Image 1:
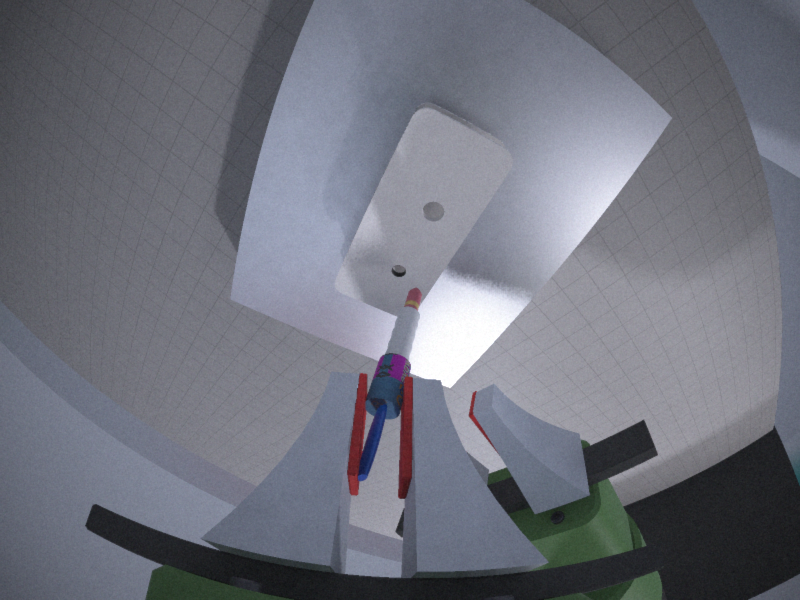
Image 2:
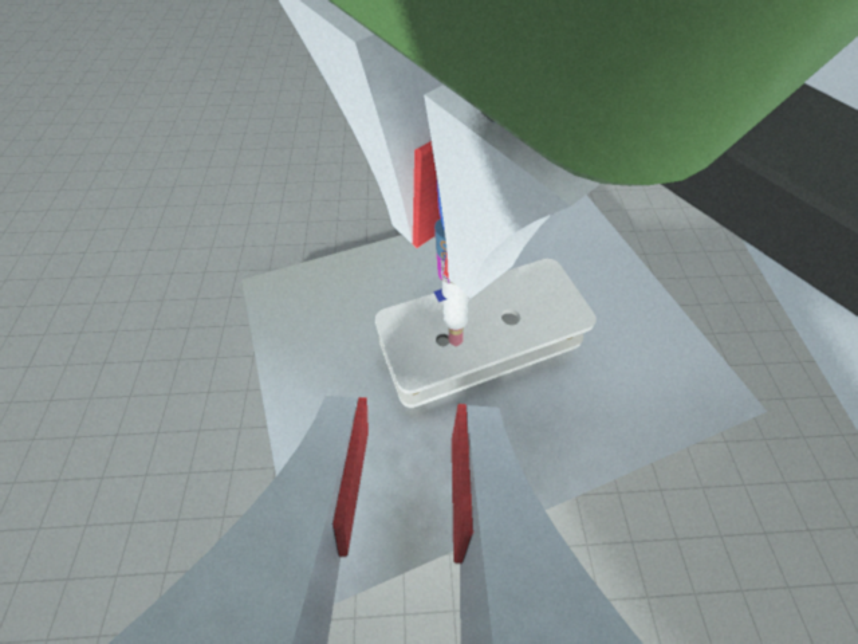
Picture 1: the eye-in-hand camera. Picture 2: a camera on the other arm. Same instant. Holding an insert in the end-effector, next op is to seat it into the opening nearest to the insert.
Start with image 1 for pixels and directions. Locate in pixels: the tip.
[416, 290]
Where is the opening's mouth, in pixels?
[398, 271]
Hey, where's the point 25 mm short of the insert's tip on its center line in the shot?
[400, 345]
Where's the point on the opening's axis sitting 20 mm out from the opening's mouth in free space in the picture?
[391, 309]
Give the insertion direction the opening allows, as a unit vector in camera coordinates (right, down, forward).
[0.10, -0.63, 0.77]
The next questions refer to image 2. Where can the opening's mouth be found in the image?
[443, 339]
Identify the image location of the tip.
[456, 343]
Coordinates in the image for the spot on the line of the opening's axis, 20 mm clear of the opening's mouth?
[445, 306]
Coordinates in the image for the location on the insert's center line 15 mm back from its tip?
[455, 314]
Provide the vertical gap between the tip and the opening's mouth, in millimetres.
7.9
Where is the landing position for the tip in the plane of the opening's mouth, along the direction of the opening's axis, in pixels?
[454, 355]
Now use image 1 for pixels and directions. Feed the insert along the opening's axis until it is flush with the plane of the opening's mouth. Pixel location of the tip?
[417, 276]
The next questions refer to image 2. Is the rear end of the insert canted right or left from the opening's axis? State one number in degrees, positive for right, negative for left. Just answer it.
-4.4
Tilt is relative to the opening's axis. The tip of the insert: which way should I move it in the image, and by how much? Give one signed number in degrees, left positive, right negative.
4.4°
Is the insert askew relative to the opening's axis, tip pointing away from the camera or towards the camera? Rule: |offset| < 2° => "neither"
Towards
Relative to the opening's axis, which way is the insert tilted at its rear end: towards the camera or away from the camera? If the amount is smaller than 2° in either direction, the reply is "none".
Away
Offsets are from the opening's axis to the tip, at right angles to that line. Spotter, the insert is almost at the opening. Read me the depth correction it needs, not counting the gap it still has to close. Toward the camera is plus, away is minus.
-5.1 mm
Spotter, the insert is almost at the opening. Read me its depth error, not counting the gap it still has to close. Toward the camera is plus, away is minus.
+5.1 mm
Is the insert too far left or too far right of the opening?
right
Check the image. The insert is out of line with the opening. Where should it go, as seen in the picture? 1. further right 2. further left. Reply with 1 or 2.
2
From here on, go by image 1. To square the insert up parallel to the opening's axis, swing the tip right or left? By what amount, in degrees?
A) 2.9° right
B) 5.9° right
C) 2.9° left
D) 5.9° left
D
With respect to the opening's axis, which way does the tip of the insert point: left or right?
Right
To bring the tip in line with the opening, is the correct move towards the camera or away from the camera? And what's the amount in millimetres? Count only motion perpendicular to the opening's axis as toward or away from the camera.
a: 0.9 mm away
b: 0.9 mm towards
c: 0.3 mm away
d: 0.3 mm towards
b
